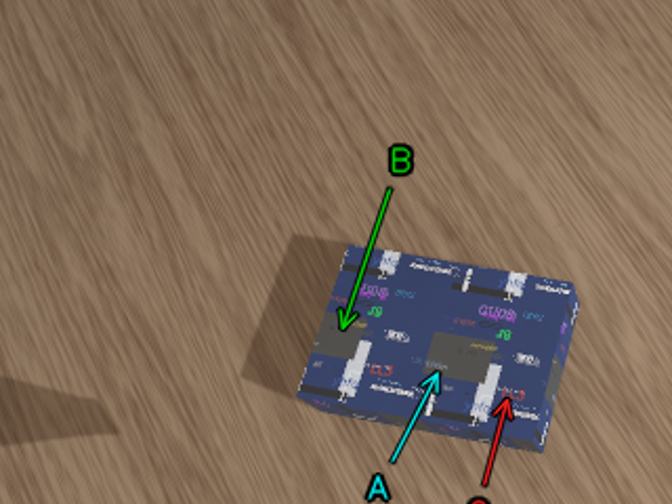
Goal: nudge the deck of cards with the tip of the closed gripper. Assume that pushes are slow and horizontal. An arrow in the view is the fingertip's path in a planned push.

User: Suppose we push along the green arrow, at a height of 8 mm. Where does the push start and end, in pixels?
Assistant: From (389, 189) to (342, 328)

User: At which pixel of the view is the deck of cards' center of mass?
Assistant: (445, 348)

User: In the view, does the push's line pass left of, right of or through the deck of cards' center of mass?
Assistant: Left of it

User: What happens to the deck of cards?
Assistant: It slides, and turns counterclockwise by about 40° (seen from above).
